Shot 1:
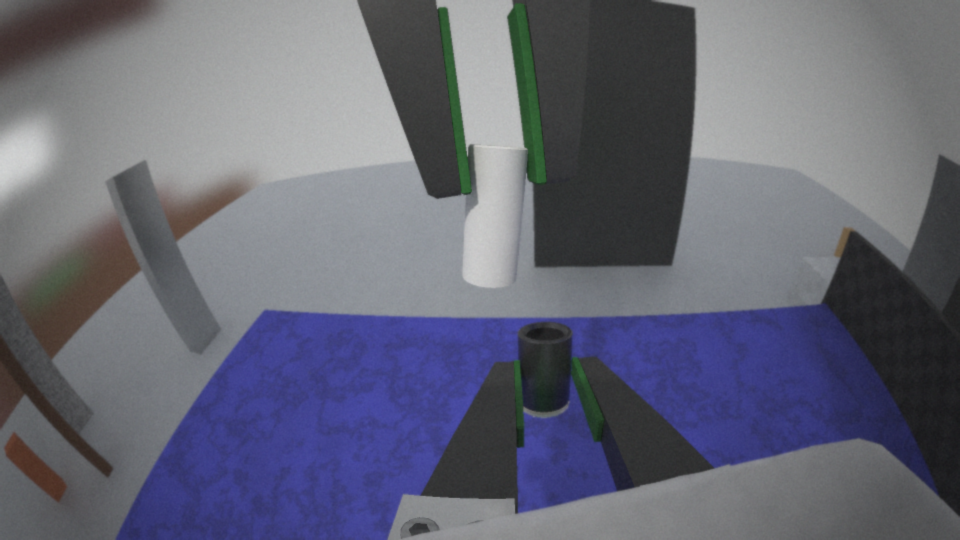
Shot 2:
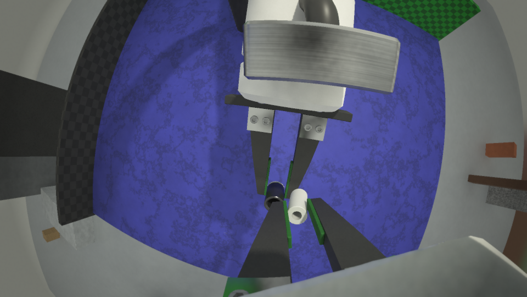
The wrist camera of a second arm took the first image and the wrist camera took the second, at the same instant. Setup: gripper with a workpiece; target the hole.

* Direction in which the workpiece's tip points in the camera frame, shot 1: [-0.06, 0.93, 0.38]
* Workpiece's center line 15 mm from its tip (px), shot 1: [494, 199]
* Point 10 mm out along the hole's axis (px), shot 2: [273, 212]
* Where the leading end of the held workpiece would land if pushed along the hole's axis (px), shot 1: [494, 378]
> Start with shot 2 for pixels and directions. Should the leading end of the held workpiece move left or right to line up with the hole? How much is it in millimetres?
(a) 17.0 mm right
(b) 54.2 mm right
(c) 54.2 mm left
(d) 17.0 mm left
d
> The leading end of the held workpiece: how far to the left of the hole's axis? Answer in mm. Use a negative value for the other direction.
-17.0
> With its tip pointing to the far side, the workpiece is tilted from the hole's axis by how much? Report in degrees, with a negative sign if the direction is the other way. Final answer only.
+10
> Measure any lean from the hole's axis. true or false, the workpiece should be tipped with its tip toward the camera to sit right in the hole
true
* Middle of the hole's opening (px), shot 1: [545, 331]
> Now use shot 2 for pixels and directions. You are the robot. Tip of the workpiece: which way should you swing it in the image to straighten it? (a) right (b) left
b
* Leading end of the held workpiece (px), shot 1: [489, 276]
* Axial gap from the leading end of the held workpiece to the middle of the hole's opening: 22.6 mm
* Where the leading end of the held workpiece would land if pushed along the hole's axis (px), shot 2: [297, 179]
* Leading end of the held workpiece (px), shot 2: [298, 196]
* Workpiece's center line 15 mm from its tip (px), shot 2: [297, 207]
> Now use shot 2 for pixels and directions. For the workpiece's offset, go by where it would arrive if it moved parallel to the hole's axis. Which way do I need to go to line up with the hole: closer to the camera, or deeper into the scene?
Deeper into the scene.
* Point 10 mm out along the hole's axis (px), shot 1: [545, 297]
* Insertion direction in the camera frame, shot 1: [0.06, 0.97, 0.22]
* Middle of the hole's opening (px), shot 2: [273, 204]
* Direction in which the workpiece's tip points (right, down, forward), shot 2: [0.22, -0.15, 0.97]
